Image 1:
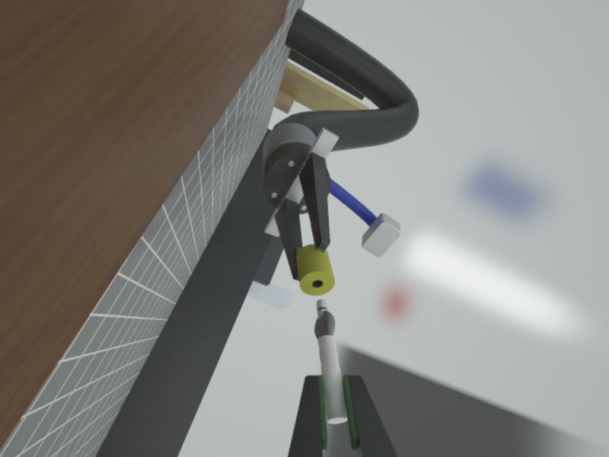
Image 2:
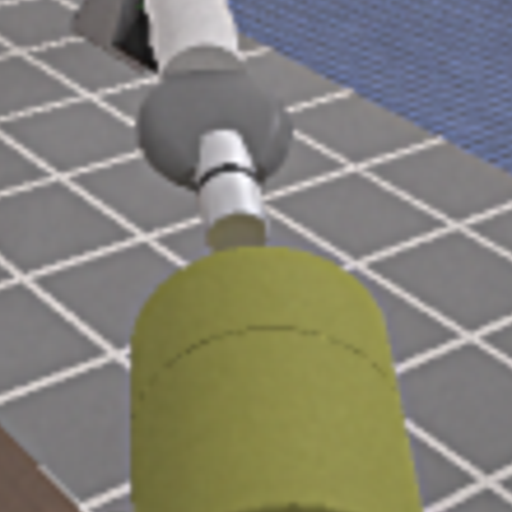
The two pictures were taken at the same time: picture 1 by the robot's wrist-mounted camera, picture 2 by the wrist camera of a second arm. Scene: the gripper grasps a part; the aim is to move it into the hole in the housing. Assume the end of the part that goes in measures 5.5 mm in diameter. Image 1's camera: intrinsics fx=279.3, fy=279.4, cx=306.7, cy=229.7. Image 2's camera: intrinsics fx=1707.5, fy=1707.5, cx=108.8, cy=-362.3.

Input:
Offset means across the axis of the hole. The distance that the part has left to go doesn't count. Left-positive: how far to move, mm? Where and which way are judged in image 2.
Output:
-1 mm
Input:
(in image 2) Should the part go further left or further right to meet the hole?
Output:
right
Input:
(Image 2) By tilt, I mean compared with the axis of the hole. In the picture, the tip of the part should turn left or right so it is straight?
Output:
left
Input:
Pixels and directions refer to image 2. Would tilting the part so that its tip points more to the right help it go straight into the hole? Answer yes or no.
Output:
no
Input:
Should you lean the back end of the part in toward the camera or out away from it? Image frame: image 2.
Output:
away
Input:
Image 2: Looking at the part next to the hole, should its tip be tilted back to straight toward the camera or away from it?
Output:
Its tip should be tilted back toward the camera.
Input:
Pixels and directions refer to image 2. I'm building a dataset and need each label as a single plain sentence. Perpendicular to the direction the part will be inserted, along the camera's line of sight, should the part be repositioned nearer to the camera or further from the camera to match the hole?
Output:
It should be repositioned further from the camera.
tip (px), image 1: [321, 301]
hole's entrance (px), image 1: [317, 283]
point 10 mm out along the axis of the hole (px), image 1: [320, 297]
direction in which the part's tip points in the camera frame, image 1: [-0.08, -0.66, 0.75]
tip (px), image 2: [237, 236]
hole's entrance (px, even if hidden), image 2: [258, 349]
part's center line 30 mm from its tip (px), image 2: [192, 30]
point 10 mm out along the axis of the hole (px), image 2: [249, 260]
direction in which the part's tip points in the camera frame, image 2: [0.08, 0.37, -0.92]
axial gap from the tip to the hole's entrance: 12 mm
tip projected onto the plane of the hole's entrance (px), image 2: [248, 340]
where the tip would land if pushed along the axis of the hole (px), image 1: [318, 285]
